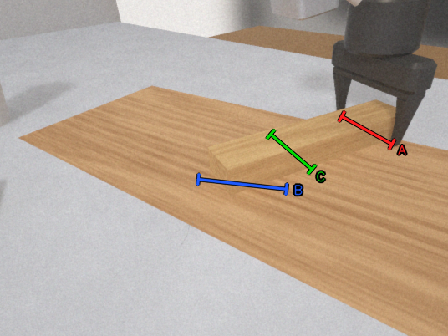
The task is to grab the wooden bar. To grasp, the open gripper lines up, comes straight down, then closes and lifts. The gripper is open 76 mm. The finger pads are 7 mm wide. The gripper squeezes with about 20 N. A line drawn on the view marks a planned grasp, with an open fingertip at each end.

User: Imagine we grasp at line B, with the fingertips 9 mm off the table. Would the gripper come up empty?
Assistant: Yes
